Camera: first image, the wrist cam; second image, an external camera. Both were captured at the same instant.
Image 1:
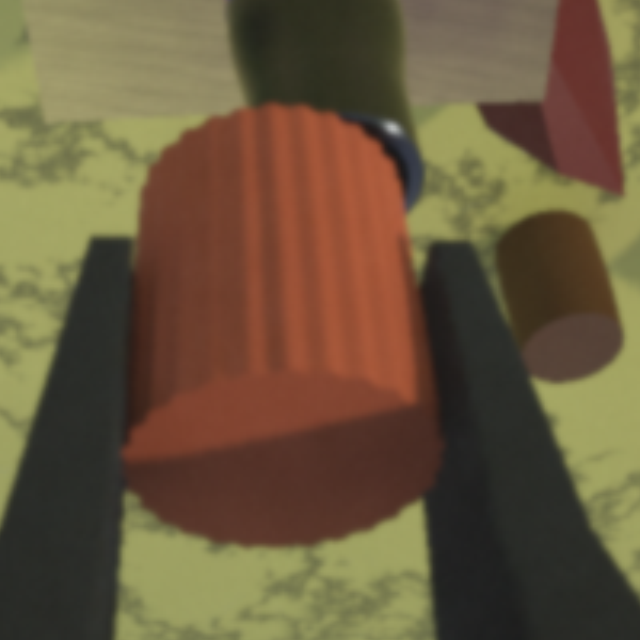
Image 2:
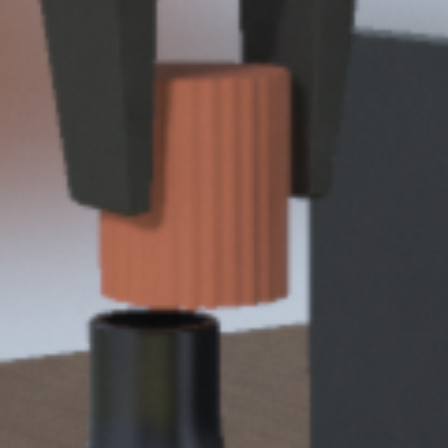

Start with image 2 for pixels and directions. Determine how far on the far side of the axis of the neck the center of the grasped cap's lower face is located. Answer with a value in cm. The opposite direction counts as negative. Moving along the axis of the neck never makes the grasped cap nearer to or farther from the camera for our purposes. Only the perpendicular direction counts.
0.41

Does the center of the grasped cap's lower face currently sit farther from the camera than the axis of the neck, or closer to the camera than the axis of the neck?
farther

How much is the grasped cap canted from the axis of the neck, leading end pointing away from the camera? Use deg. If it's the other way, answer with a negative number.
0
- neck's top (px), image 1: (338, 185)
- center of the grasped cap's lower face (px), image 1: (270, 208)
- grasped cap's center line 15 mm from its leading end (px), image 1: (276, 331)
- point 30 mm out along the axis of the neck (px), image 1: (368, 448)
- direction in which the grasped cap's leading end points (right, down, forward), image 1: [0.07, -0.65, 0.76]
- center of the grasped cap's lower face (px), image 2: (194, 292)
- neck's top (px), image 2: (154, 318)
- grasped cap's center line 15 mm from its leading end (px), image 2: (193, 177)
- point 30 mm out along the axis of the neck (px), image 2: (152, 86)
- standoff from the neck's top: 0.27 cm
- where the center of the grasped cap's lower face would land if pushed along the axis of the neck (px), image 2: (194, 313)
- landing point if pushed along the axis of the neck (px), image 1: (268, 188)

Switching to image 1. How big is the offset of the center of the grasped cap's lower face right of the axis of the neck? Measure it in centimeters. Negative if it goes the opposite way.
-0.66

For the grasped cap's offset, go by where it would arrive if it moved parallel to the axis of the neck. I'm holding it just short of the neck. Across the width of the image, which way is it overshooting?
To the left.
